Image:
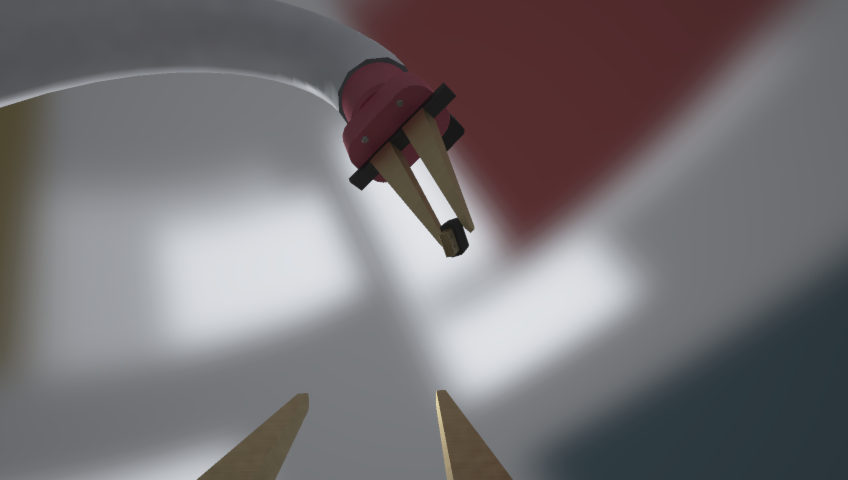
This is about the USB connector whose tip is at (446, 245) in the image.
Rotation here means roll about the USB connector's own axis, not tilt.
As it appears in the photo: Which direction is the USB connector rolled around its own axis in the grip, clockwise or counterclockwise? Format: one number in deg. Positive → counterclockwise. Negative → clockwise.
-24.5
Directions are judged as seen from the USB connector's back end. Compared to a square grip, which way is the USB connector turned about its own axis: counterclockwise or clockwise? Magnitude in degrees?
24.5° counterclockwise
